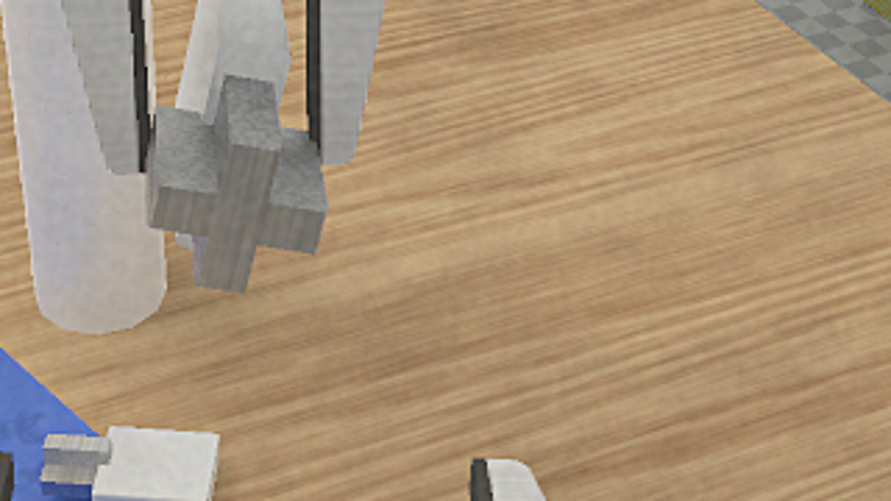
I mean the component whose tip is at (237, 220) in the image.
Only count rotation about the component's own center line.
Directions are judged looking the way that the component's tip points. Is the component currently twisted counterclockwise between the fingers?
yes

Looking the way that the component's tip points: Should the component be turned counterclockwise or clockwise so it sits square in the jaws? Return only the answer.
clockwise

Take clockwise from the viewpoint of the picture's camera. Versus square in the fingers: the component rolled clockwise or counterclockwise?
clockwise
